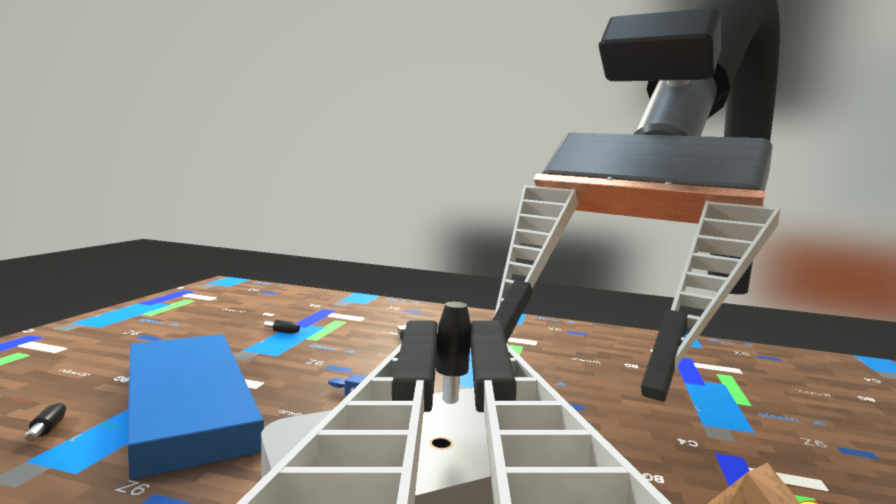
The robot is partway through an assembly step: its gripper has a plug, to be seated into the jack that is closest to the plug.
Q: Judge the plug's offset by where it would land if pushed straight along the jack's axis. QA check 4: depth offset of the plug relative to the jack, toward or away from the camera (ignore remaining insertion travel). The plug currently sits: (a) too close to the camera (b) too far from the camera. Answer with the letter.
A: b
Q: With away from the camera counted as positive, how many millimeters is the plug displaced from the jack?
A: 6.2 mm
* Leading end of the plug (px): (450, 401)
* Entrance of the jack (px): (441, 443)
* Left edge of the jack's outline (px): (431, 442)
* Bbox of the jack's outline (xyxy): [431, 438, 450, 448]
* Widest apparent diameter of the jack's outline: 19 px
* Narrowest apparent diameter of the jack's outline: 10 px
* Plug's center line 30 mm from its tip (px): (455, 313)
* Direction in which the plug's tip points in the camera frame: [-0.06, 0.98, 0.17]
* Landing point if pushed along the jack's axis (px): (448, 434)
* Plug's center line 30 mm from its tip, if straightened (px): (455, 313)
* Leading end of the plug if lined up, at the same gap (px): (443, 410)
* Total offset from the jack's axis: 6.5 mm
